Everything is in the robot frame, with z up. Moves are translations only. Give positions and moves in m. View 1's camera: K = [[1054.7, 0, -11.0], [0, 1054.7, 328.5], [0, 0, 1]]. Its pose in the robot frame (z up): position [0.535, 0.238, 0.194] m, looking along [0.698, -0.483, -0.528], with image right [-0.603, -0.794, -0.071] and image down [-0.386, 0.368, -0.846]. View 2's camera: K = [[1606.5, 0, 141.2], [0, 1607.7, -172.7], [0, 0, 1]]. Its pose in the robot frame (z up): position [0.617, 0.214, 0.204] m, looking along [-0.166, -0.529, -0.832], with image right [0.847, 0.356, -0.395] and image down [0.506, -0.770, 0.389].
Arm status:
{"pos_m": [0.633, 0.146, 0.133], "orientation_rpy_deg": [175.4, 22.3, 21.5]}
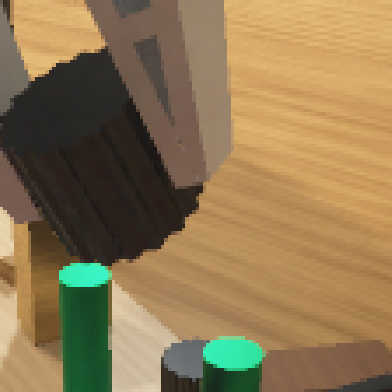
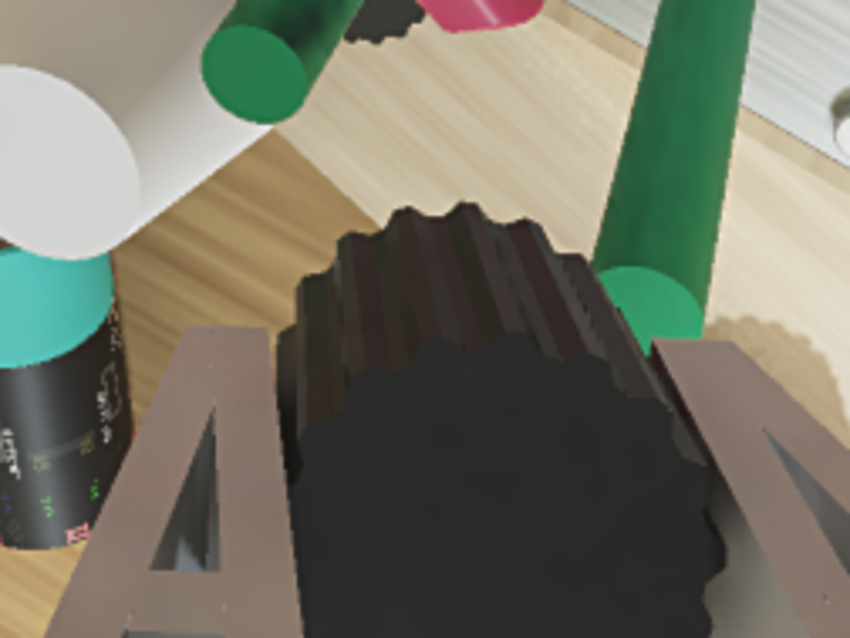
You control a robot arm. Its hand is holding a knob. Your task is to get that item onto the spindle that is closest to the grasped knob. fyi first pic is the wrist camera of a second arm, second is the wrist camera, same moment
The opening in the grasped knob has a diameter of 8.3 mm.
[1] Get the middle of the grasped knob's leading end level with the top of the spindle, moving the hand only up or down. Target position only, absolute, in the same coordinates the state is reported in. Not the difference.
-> [0.633, 0.146, 0.118]
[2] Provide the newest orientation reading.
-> [175.4, 22.3, 21.5]
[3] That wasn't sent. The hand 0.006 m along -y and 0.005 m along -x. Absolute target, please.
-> [0.628, 0.140, 0.133]
